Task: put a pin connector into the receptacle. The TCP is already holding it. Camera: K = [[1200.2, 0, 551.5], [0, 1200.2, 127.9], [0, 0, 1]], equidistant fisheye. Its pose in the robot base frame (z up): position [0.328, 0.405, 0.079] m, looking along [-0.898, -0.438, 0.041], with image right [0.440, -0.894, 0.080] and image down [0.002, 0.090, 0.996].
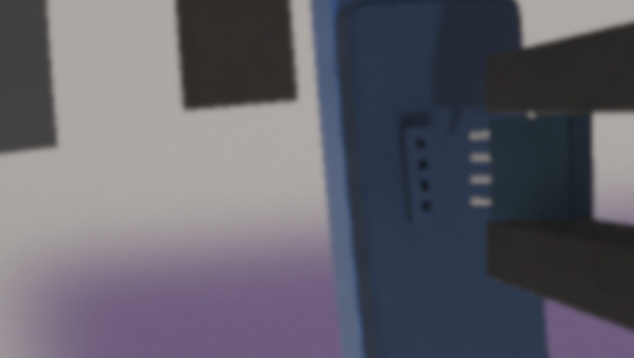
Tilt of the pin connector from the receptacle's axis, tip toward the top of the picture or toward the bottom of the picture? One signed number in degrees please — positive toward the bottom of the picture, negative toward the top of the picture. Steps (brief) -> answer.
Tip at x=473, y=168
20 mm back along its center line: x=551, y=166
If it were straight, that would be at x=526, y=173
The difference has a component of 9.0 px toward the top of the picture
At about 6.9 px/mm, that's 9.0 / 6.9 = 1.3 mm
Its tail end leans asin(1.3 / 20) = 4° that way, so its tip points toward the bottom of the picture
Answer: +4
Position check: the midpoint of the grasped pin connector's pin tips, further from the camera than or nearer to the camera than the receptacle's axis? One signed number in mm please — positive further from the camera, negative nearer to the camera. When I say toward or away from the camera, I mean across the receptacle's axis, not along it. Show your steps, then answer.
Tip at x=473, y=168, receptacle at x=424, y=174
Gap along the axis ≈ 11.3 mm
Pushed straight in, it lands at x=448, y=166
Its miss has a component of 23.3 px further from the camera
Scale that way ≈ 5.59 px/mm
Offset = 23.3 / 5.59 = 4.2 mm
Answer: +4.2
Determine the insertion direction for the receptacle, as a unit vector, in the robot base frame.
[-1.00, 0.00, 0.00]
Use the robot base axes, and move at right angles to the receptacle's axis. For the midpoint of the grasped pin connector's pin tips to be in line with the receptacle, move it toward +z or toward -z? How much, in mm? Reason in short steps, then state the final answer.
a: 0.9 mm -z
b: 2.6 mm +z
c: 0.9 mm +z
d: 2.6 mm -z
Move toward the bottom of the picture ≈ 1.7 mm, along [0.00, 0.19, 0.98]
Move further from the camera ≈ -4.2 mm, along [0.00, -0.98, 0.19]
z: 1.7 × 0.98 + -4.2 × 0.19 = 0.9 mm
Answer: c
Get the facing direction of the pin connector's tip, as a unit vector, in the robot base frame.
[-0.98, 0.21, 0.02]
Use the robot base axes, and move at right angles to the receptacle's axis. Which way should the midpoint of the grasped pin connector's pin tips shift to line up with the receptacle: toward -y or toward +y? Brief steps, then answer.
Move toward the bottom of the picture ≈ 1.7 mm, along [0.00, 0.19, 0.98]
Move further from the camera ≈ -4.2 mm, along [0.00, -0.98, 0.19]
y: 1.7 × 0.19 + -4.2 × -0.98 = 4.4 mm
Answer: +y
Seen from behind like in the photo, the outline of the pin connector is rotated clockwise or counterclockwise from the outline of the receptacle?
clockwise
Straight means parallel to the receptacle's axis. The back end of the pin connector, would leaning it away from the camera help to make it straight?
No
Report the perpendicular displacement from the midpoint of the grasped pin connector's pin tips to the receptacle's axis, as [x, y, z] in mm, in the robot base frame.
[0.0, 4.4, 0.9]
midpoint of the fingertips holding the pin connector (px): x=535, y=166
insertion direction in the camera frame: [-0.44, 0.00, 0.90]
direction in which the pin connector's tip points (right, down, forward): [-0.62, 0.04, 0.78]
